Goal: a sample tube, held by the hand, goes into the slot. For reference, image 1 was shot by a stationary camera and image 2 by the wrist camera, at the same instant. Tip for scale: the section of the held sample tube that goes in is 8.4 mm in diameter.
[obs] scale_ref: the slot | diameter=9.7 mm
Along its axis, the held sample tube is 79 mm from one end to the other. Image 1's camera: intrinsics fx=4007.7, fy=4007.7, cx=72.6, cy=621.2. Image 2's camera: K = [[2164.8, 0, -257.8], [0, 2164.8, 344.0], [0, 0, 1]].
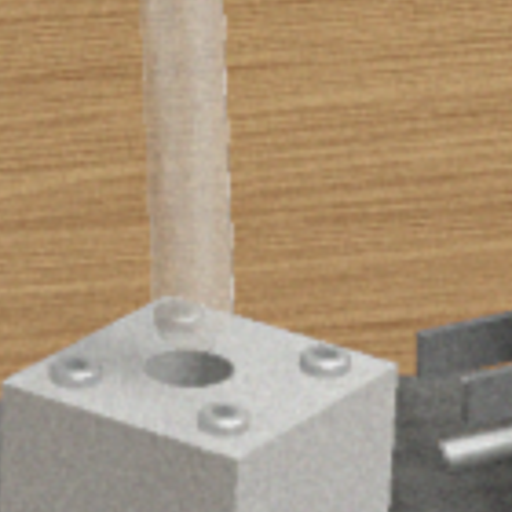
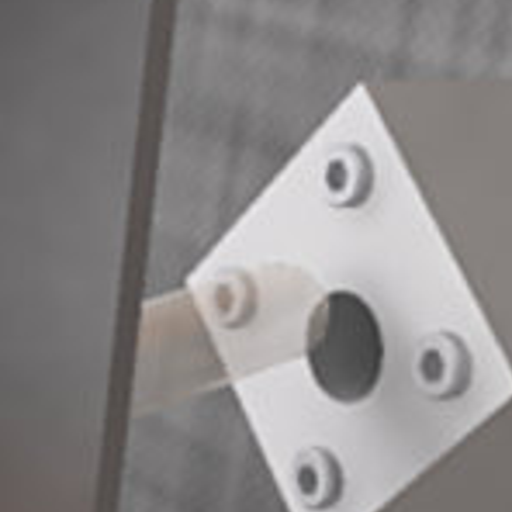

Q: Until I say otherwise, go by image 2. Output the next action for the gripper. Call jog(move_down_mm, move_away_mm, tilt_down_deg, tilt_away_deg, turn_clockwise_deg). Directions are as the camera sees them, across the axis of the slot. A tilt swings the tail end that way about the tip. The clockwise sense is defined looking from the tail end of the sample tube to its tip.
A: jog(4.3, 1.5, -12, -1, 0)
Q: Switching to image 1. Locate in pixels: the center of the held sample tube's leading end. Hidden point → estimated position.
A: (195, 352)
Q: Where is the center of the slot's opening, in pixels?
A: (189, 368)
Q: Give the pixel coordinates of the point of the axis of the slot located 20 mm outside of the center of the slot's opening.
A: (195, 189)
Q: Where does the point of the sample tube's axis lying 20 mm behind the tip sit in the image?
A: (187, 159)
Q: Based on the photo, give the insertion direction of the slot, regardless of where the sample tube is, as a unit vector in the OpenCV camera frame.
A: [-0.02, 0.89, 0.46]
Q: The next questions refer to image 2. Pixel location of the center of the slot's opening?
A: (343, 347)
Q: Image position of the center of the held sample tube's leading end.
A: (314, 298)
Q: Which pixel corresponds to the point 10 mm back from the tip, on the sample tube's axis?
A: (220, 331)
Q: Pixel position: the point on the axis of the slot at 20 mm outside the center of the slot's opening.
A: (149, 364)
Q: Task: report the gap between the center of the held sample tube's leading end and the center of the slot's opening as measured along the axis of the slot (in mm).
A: 4
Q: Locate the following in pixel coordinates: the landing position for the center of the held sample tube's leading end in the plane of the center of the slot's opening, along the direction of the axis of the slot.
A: (350, 295)
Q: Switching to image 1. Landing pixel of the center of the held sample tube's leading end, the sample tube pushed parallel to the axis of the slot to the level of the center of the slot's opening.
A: (193, 386)
